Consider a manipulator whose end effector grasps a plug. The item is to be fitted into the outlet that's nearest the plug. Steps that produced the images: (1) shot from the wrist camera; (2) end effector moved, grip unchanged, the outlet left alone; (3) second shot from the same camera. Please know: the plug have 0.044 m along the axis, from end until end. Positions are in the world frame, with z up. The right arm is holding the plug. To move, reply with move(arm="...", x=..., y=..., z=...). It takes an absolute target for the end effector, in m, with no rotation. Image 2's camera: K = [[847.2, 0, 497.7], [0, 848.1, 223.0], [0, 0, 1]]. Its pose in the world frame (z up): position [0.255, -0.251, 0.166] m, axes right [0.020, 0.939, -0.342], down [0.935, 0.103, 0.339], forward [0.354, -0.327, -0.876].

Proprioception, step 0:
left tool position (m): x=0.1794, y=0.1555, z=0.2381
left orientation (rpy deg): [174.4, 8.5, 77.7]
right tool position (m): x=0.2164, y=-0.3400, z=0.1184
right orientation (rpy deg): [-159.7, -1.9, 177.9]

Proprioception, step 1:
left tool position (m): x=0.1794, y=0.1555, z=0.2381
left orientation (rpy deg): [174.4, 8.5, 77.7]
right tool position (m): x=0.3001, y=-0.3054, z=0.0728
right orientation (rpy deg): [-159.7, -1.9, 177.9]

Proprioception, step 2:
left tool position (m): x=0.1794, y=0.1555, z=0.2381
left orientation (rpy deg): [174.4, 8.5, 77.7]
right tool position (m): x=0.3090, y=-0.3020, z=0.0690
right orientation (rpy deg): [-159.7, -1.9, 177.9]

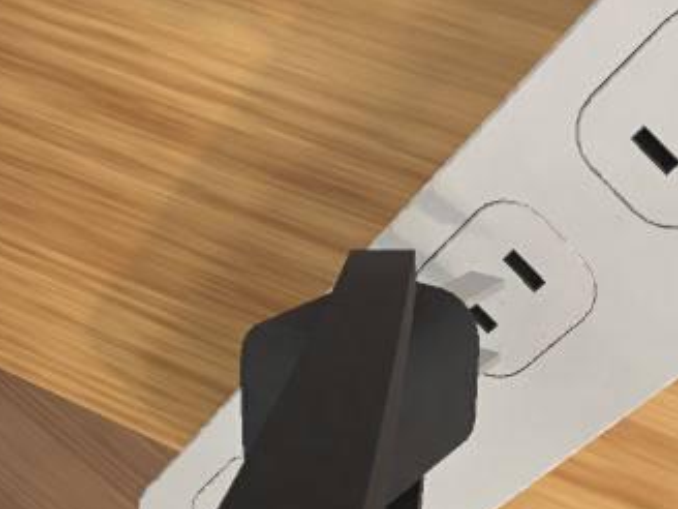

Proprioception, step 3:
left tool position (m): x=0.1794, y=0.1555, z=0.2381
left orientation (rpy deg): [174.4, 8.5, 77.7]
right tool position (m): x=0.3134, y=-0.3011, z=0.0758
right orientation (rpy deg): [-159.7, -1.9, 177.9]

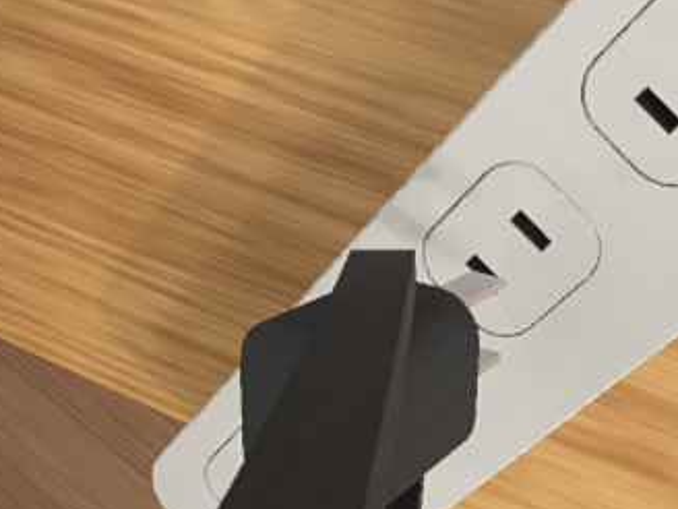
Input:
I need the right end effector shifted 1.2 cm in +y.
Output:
move(arm="right", x=0.3134, y=-0.2891, z=0.0758)
